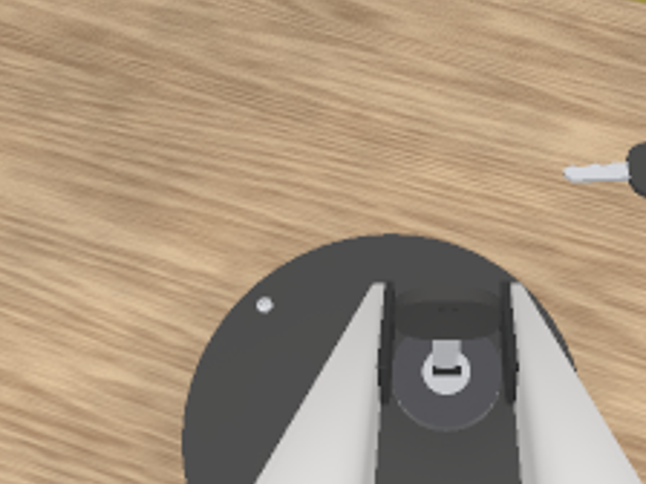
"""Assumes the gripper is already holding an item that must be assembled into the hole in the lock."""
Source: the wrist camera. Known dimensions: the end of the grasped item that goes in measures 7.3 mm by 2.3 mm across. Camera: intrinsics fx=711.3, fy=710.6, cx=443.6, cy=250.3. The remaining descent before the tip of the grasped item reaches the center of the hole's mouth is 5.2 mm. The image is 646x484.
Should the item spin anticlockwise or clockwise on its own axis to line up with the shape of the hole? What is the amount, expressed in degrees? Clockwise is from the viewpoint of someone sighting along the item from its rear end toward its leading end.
0.0°

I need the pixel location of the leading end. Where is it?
(446, 365)

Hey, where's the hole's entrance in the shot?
(446, 371)

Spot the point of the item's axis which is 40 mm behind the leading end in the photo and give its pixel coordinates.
(447, 308)

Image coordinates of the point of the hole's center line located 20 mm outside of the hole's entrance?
(446, 347)

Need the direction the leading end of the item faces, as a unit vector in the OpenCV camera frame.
[0.00, 0.46, 0.89]

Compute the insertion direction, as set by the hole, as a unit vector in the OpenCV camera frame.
[0.00, 0.46, 0.89]

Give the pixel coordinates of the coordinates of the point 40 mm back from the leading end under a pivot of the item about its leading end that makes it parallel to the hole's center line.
(447, 308)

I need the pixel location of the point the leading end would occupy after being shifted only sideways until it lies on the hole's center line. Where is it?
(446, 365)

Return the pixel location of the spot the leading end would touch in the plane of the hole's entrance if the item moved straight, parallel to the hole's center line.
(446, 371)
